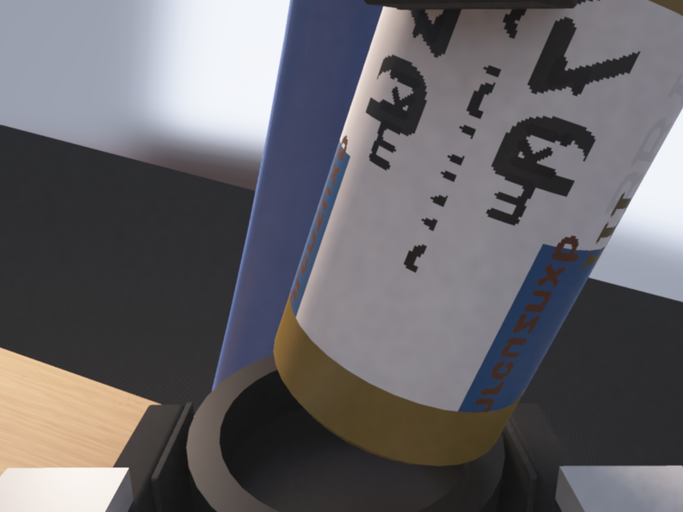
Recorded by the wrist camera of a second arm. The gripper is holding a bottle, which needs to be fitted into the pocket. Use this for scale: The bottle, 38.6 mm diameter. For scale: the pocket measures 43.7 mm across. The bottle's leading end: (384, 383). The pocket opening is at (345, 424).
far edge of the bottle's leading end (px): (383, 330)
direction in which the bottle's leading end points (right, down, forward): [-0.31, 0.87, 0.38]
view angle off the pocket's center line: 51 degrees
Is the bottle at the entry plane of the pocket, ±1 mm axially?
no
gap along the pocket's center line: 10.7 mm
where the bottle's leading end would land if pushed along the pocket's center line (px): (381, 436)
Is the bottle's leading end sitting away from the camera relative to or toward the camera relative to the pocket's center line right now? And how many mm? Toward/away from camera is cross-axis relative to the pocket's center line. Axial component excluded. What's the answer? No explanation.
toward, 2.6 mm
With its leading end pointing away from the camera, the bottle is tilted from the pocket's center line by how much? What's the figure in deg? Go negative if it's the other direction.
1
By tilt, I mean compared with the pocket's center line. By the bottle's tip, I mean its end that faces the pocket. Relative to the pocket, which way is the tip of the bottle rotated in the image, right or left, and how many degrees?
Left, 17 degrees
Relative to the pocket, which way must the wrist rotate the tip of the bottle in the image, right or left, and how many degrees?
Right, 17 degrees
